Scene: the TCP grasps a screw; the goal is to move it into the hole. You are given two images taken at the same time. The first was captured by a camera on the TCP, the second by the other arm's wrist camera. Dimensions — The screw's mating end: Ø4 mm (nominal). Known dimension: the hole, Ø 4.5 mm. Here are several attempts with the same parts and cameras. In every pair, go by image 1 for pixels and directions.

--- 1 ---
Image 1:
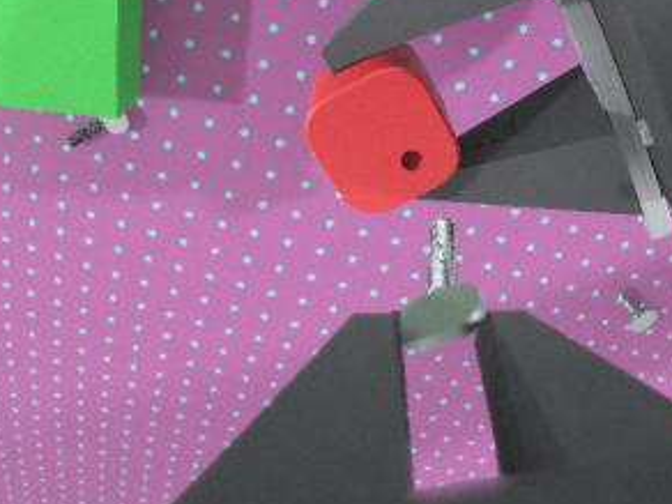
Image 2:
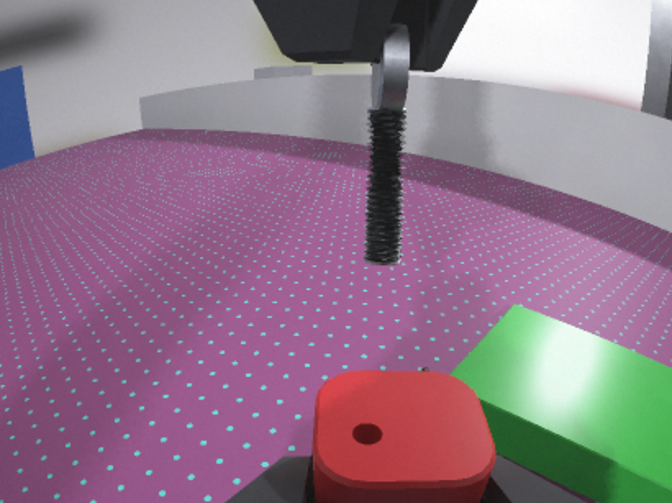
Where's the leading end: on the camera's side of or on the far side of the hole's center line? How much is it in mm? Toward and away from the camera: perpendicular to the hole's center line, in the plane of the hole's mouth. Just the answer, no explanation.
camera's side, 1.1 mm

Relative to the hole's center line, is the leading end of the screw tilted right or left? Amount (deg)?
right, 8°

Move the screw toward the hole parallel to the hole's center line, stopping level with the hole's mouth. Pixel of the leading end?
[426, 152]

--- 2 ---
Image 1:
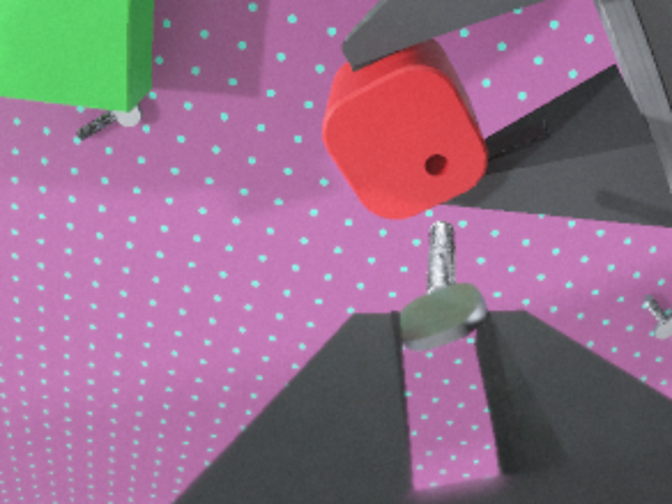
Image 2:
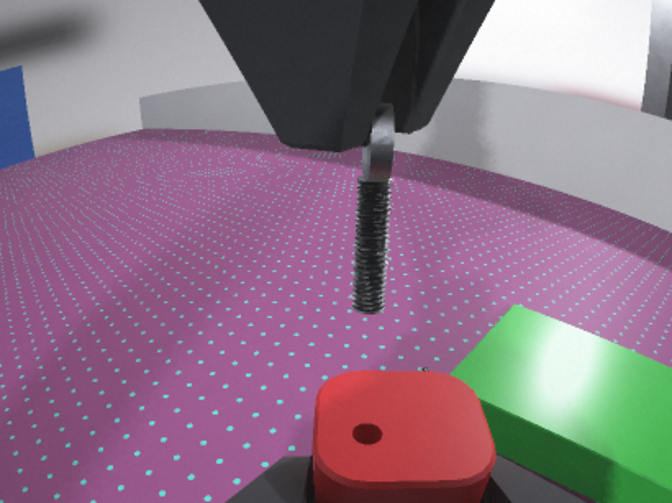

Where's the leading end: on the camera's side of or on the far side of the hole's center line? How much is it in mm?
far side, 1.0 mm

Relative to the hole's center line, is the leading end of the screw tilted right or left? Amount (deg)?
right, 5°

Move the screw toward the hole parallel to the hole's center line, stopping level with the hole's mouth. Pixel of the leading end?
[433, 171]

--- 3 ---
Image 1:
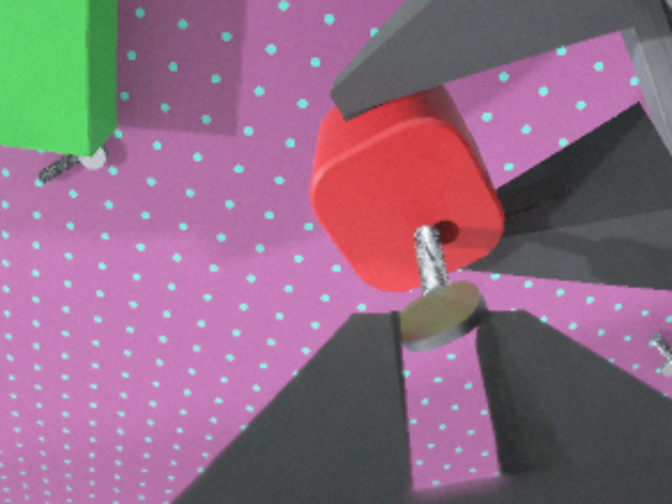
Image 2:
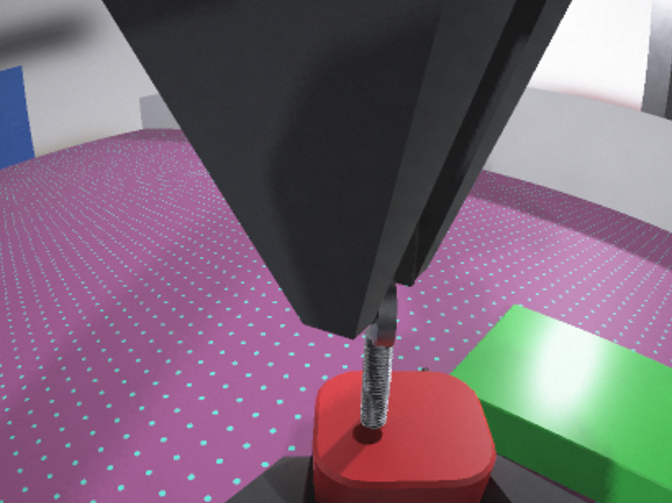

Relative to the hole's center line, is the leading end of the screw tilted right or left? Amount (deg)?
0°

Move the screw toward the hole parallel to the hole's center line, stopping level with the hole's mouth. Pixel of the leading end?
[426, 235]

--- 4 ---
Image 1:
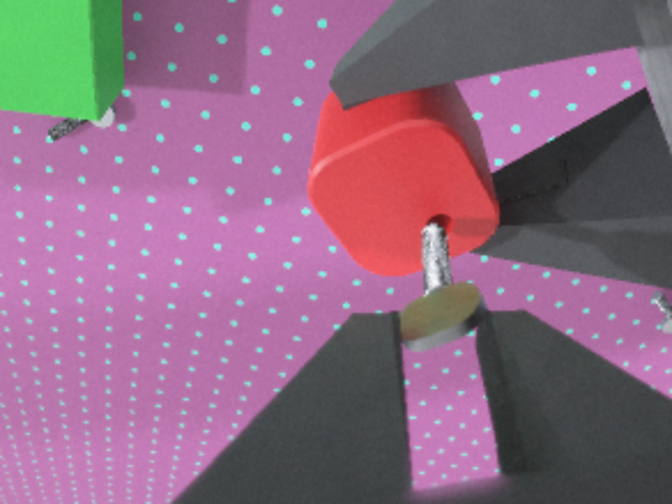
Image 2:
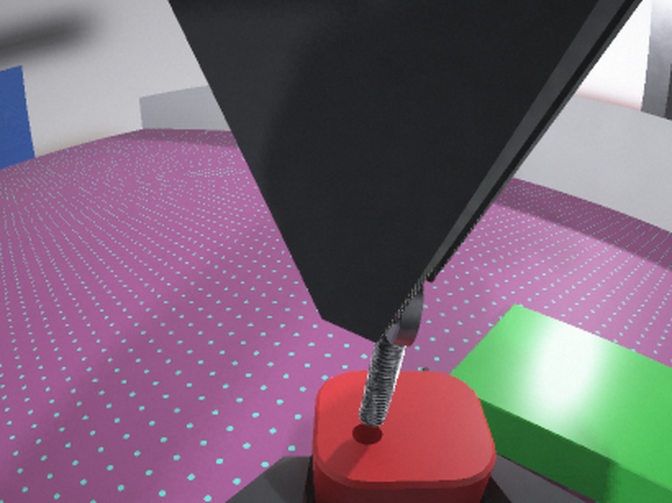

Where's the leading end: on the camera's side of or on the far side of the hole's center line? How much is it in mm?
camera's side, 0.2 mm

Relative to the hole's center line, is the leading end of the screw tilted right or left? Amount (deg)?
0°

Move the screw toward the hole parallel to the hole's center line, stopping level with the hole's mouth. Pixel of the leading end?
[433, 224]

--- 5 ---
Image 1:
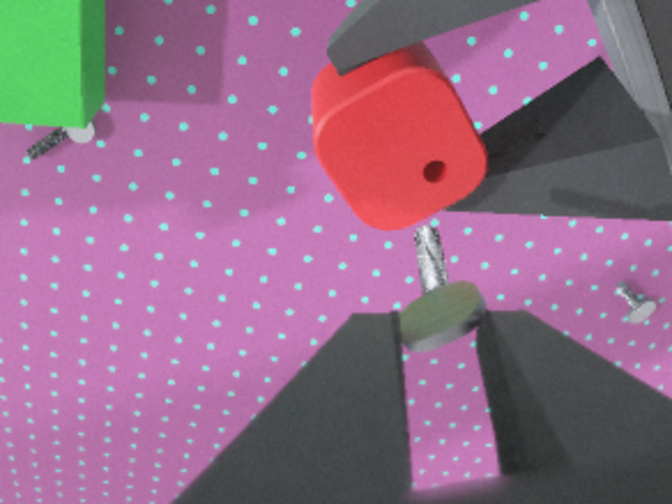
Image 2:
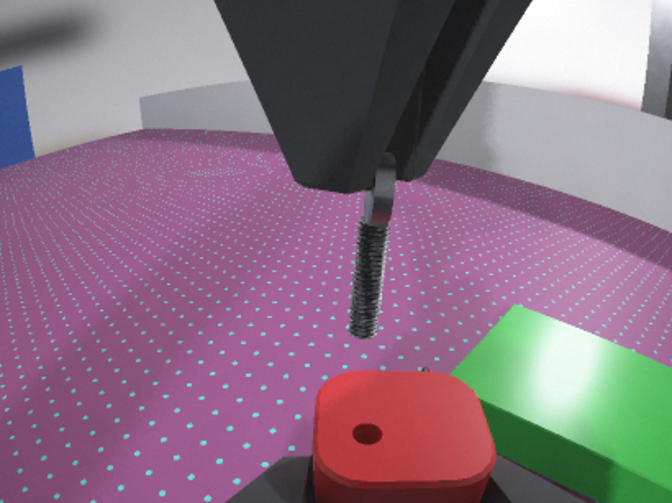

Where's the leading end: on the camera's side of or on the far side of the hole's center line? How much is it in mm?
far side, 1.9 mm

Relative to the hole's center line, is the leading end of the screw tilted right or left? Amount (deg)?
right, 4°

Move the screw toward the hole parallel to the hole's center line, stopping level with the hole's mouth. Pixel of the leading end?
[412, 190]
